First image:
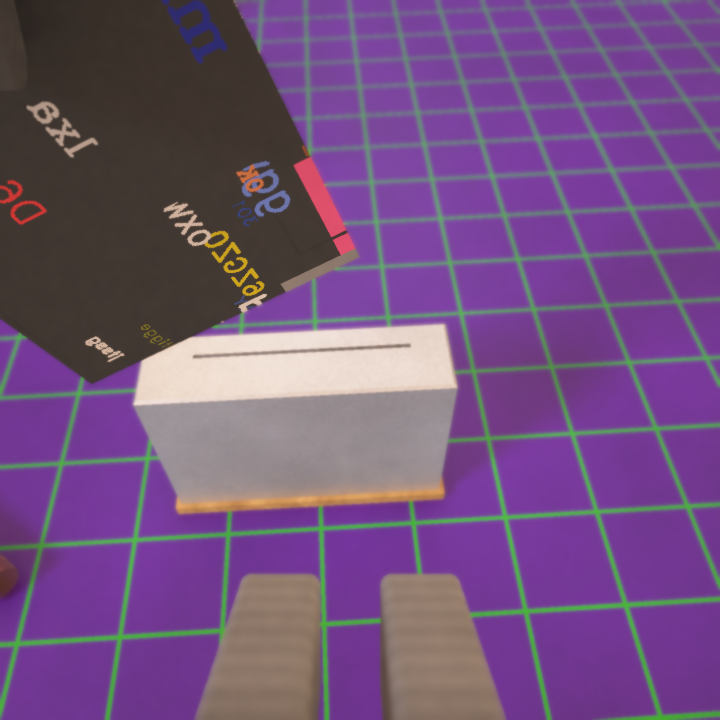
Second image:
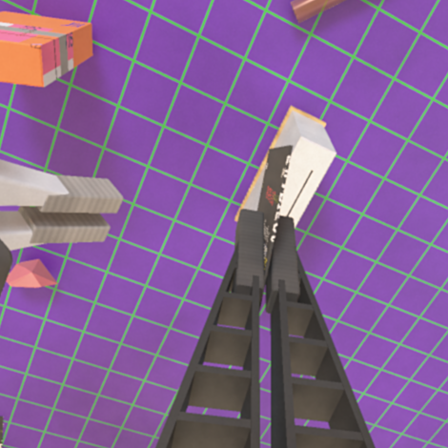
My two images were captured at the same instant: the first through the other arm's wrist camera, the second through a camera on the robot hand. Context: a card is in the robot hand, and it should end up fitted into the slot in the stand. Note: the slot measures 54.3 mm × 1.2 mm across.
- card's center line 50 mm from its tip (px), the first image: (23, 94)
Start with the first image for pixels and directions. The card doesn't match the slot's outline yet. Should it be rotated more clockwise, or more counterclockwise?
It should be rotated more clockwise.
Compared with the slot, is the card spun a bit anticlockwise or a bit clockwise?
anticlockwise
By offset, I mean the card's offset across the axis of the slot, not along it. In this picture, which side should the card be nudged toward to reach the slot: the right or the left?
It should be nudged toward the right.
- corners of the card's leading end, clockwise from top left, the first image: (98, 378), (351, 257), (353, 261), (98, 381)
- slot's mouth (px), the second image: (288, 214)
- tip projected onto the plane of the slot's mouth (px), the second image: (256, 177)
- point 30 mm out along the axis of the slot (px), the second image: (293, 240)
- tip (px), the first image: (222, 321)
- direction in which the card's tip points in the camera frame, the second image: [-0.09, -0.19, 0.98]
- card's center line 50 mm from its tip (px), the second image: (265, 223)
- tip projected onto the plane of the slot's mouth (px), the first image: (252, 437)
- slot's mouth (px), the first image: (302, 351)
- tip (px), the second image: (258, 209)
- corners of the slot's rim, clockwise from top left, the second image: (310, 171), (312, 172), (268, 253), (266, 252)
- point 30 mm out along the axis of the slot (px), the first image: (291, 262)
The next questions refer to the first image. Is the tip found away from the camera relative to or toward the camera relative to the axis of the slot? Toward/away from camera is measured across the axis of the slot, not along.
toward
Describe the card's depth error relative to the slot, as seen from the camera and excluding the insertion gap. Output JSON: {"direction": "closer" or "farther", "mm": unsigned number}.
{"direction": "closer", "mm": 22}
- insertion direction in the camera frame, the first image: [0.02, 0.62, 0.78]
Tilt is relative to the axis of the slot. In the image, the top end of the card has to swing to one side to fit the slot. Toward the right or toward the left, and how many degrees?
Toward the right, 18°
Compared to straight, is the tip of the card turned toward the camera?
No
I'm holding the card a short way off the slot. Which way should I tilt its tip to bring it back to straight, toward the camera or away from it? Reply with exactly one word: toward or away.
toward
